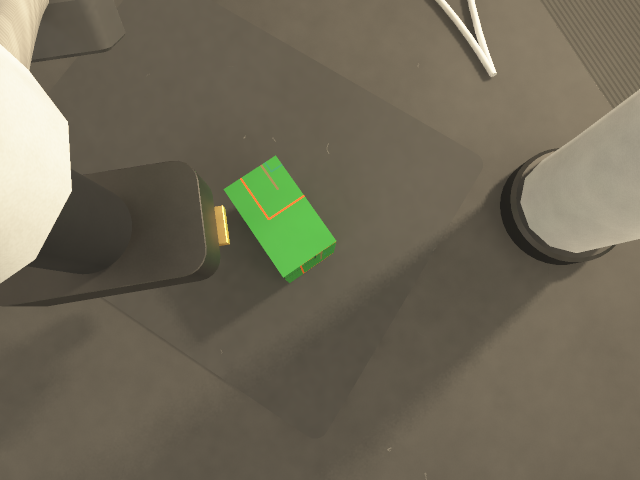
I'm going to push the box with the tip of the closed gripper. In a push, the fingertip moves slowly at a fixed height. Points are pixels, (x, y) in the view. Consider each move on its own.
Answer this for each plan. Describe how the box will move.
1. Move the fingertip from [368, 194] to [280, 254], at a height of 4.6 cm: It slides, and turns clockwise by about 55° (seen from above).
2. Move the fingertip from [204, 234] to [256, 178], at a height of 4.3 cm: It slides, and turns clockwise by about 40° (seen from above).
